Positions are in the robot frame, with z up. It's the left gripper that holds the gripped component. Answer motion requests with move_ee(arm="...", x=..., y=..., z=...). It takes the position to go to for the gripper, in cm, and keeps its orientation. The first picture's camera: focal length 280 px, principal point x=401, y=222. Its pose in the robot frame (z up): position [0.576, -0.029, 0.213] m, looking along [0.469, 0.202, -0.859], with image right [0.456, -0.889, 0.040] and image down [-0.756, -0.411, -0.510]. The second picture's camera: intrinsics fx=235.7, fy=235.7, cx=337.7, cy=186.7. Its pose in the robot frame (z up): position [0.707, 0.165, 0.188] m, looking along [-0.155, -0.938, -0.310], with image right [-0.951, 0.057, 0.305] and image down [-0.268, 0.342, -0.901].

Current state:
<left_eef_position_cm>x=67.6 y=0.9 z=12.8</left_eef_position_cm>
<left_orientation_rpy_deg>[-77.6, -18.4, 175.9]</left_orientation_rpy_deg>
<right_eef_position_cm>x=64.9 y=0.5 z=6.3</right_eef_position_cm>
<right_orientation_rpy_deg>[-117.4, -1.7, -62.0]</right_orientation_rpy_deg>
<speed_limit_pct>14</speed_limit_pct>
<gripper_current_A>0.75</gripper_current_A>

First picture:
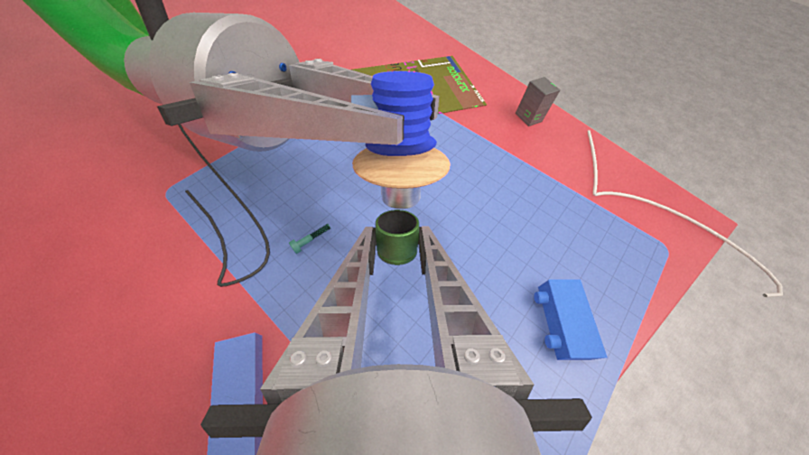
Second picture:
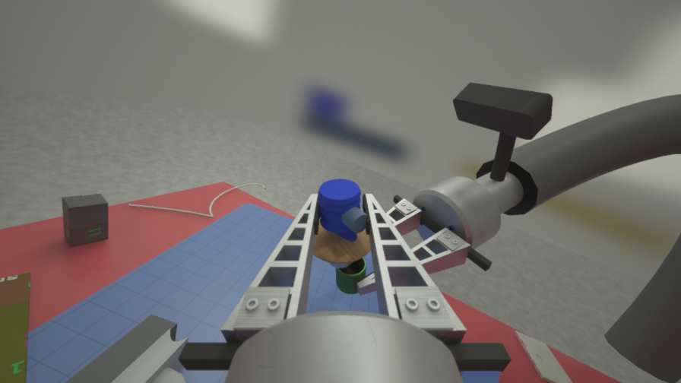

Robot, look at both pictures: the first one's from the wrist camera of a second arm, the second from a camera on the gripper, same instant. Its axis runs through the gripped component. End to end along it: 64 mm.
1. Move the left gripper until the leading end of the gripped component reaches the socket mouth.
move_ee(arm="left", x=66.5, y=0.5, z=12.2)
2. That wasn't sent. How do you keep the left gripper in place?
move_ee(arm="left", x=67.6, y=0.9, z=12.8)
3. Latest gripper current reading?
0.75 A
